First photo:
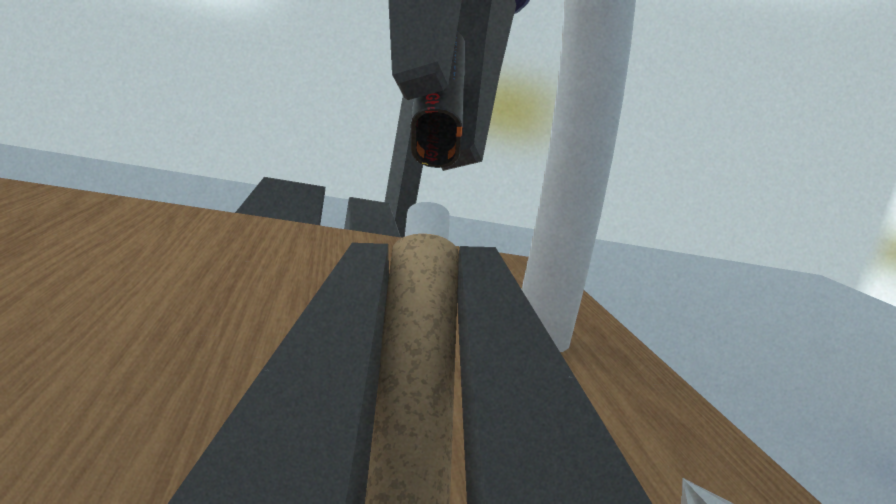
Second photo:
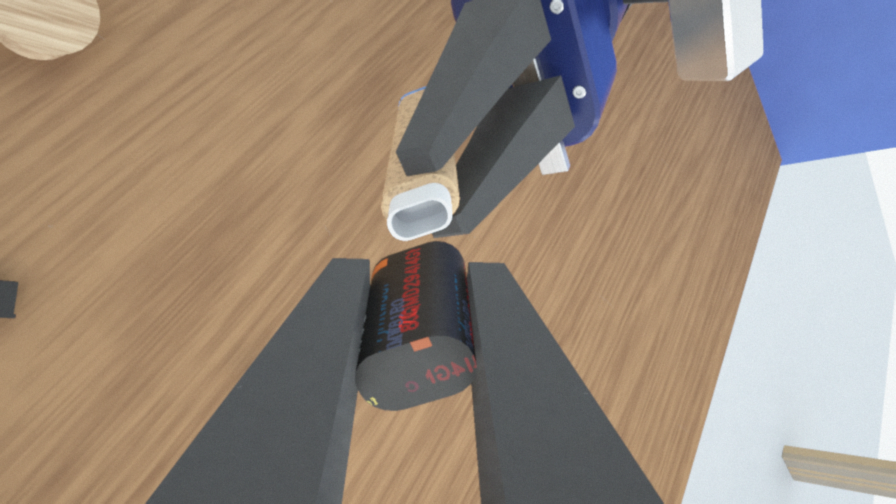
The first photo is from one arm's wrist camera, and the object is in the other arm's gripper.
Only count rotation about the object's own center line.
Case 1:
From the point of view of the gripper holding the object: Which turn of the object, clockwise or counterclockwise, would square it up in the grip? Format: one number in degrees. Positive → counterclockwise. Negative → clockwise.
-22
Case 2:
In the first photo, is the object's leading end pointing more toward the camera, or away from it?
toward
